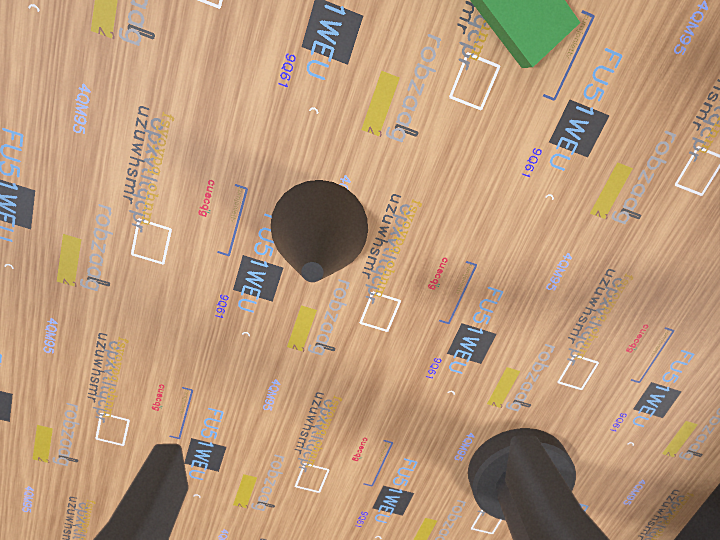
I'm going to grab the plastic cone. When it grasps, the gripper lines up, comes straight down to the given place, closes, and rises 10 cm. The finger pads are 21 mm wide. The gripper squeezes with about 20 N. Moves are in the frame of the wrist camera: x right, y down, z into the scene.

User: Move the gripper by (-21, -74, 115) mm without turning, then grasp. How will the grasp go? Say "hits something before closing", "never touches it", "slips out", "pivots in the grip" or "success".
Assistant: success

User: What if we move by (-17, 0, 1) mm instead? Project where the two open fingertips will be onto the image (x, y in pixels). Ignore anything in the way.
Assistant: (135, 466) and (456, 458)

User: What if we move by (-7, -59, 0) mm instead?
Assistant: (164, 290) and (487, 285)

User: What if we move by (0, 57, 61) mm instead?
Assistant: (234, 536) and (466, 529)
